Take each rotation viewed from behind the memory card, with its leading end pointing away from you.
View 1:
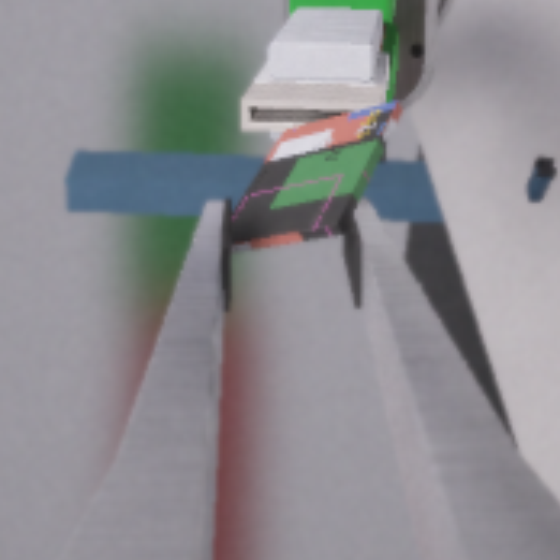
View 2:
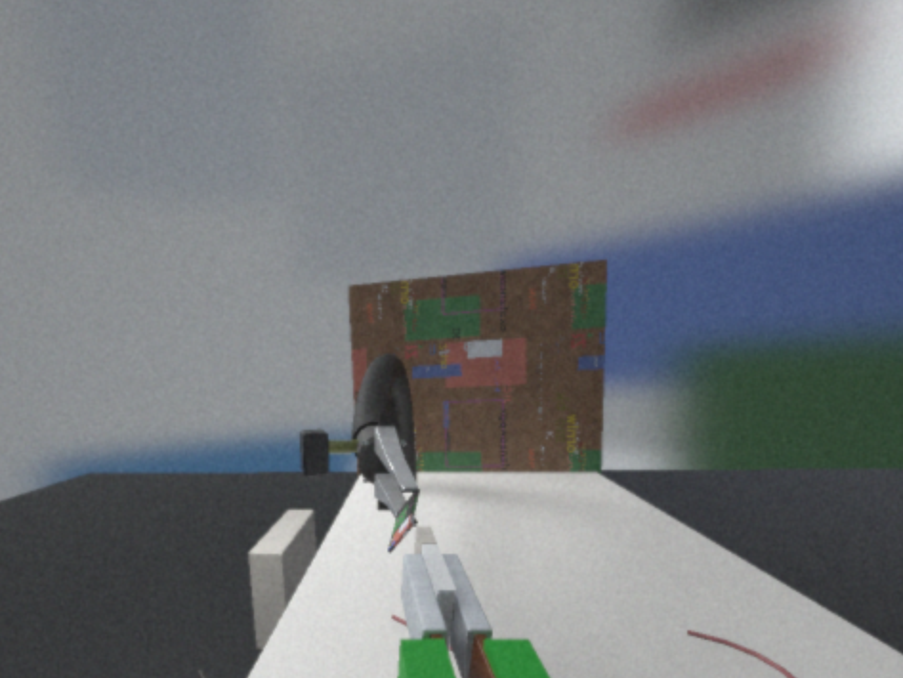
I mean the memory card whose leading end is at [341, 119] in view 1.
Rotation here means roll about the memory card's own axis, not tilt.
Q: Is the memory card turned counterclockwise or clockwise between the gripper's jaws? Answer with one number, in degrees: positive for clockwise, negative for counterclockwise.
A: -31
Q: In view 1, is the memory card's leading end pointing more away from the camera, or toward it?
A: Away
